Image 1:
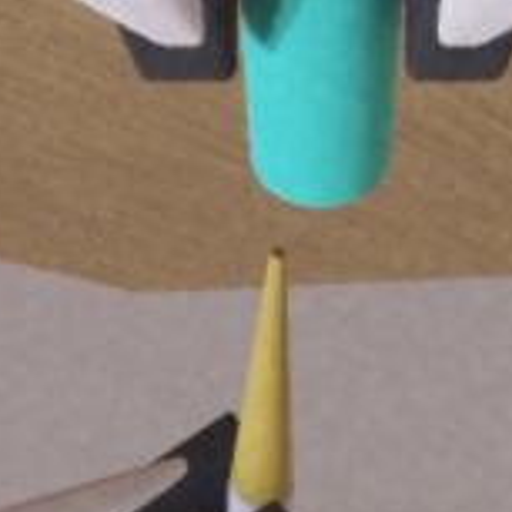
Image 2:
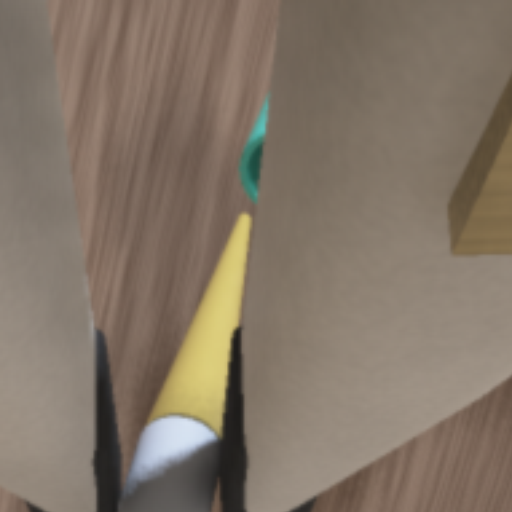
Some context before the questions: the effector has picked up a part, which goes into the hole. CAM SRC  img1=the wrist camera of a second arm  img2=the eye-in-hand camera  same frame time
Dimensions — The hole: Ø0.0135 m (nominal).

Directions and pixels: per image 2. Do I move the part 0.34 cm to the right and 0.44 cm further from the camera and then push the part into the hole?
No. Tilt the part's tail end 4° to the left and 8° further from the camera, pivoting on its tip. Then make that move, and push it straight in.
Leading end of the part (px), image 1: (278, 252)
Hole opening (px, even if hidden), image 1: (321, 152)
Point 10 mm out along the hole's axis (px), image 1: (321, 204)
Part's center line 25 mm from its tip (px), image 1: (270, 369)
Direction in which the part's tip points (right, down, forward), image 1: [0.07, -0.70, -0.71]
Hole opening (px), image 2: (284, 175)
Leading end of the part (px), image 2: (244, 220)
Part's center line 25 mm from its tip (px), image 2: (219, 311)
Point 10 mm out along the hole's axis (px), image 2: (271, 211)
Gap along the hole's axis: 2.04 cm
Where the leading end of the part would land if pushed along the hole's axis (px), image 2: (275, 144)
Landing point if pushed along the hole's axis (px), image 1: (273, 153)
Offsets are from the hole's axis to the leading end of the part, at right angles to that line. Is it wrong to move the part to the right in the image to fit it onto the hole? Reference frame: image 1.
No
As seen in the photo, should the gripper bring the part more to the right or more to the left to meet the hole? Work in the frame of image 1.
It should bring it more to the right.
